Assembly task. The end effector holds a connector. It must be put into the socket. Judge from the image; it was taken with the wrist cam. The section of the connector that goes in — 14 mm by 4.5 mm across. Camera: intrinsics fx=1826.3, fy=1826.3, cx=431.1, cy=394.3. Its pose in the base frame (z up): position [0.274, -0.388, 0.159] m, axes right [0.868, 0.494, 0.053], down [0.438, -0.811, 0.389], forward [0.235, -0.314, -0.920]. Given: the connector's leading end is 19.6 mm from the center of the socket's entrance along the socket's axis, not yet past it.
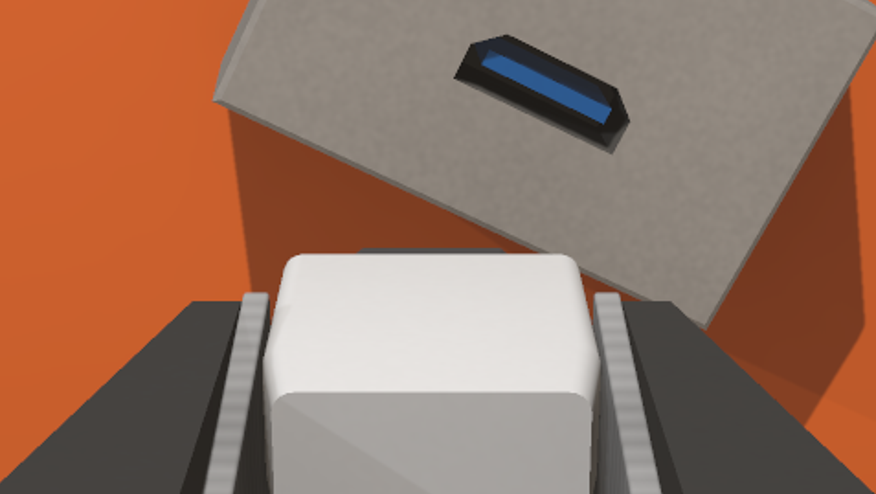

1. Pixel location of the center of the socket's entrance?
(548, 89)

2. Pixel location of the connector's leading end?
(431, 276)

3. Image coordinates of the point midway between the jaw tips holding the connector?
(431, 380)

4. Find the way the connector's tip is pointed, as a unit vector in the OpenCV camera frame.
[0.00, -0.39, 0.92]

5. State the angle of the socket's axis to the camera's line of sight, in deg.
15

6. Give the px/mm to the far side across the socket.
12.2

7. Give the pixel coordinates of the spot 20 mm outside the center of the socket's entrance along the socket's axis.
(579, 156)

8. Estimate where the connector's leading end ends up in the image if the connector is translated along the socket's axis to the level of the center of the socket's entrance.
(418, 197)

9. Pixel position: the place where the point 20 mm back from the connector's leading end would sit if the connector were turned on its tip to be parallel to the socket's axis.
(448, 382)

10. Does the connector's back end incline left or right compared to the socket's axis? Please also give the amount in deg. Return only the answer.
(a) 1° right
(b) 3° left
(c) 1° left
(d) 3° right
b

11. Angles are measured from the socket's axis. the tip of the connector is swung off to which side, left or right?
right

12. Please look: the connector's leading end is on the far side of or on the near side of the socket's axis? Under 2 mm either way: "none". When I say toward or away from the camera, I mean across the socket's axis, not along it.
Far side

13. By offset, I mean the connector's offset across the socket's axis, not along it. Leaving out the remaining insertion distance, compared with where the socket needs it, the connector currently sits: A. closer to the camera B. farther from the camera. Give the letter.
B

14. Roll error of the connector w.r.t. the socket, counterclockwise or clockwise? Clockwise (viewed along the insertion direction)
Counterclockwise

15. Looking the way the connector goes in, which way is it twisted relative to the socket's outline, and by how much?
Counterclockwise, 26°

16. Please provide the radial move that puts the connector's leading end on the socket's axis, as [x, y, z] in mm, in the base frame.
[4.7, 12.9, 0.0]

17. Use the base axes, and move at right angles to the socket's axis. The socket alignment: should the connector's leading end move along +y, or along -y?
+y

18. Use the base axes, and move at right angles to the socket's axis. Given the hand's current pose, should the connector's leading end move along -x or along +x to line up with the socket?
+x

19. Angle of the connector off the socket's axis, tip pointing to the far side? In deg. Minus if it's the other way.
1
